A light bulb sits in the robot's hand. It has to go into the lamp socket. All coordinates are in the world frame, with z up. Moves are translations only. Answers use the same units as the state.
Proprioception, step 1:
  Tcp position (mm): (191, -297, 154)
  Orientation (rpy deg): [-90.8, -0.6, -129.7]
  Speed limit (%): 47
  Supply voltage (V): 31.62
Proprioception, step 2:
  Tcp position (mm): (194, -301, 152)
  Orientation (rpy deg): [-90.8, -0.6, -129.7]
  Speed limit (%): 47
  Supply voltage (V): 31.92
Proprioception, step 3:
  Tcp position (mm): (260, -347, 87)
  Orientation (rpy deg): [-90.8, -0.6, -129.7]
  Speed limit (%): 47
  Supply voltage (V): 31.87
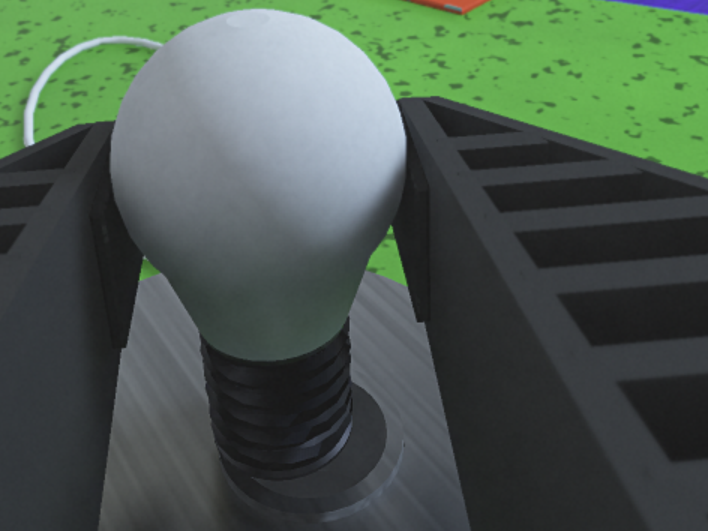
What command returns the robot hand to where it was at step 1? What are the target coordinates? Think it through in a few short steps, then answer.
Now at (260, -347, 87)
Move by (-69, 50, 67)
x: 260 - 69 = 191
y: -347 + 50 = -297
z: 87 + 67 = 154
Answer: (191, -297, 154)
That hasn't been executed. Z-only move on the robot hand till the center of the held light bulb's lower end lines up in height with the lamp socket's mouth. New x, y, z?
(260, -347, 87)
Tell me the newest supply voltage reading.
31.87 V
